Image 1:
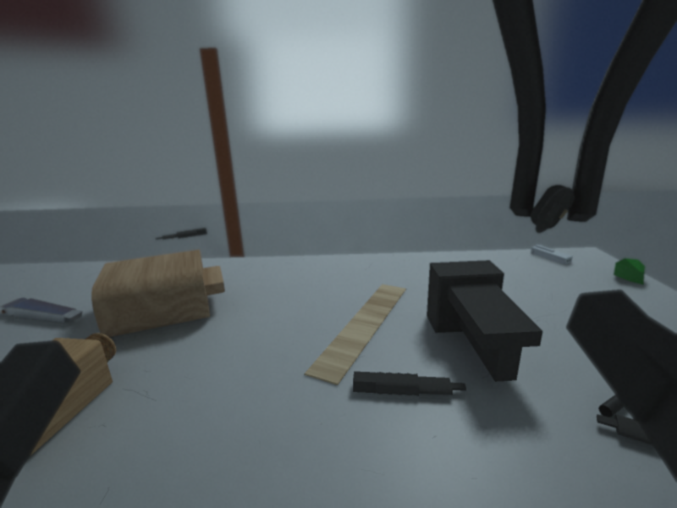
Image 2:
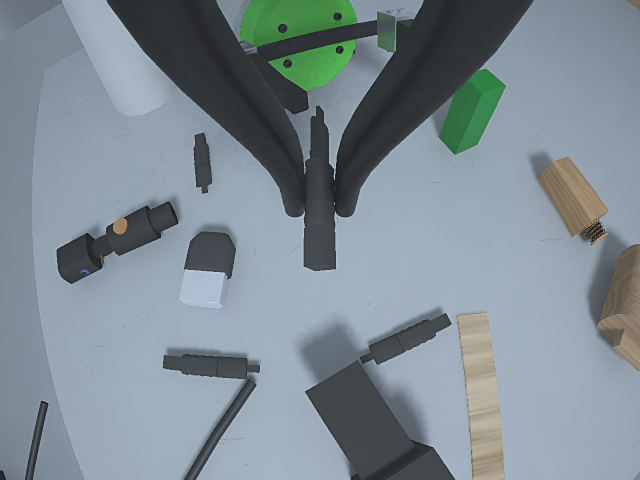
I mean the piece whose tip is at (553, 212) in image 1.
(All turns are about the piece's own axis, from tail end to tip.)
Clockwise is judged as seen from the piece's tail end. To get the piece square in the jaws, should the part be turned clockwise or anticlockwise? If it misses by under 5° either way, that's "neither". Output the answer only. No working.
clockwise
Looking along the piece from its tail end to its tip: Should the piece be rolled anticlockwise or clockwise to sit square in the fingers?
clockwise
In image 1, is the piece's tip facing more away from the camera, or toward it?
toward
